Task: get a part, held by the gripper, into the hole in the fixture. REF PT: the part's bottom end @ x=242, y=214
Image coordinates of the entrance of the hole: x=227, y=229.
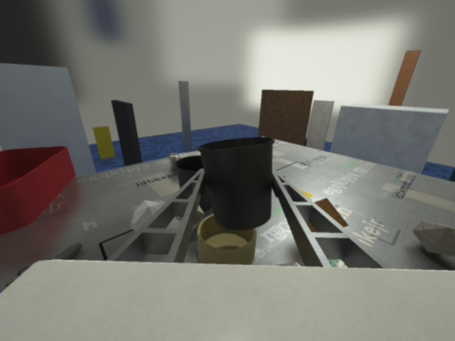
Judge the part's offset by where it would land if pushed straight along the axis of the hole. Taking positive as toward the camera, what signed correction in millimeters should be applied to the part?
-13 mm
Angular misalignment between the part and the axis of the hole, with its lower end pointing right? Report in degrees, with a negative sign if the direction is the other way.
8
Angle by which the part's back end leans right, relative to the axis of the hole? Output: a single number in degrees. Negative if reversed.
-8
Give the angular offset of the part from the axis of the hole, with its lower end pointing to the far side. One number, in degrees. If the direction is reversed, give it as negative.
-8
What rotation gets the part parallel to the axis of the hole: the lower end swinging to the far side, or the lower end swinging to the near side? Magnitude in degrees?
far side, 8°
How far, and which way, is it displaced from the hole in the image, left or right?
14 mm right
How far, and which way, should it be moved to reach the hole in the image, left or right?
14 mm left
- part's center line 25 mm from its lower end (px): x=239, y=187
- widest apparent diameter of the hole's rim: 54 px
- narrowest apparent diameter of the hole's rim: 36 px
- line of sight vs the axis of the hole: 50°
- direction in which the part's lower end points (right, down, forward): [0.11, 0.96, 0.26]
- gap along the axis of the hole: 28 mm
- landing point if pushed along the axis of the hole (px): x=241, y=239
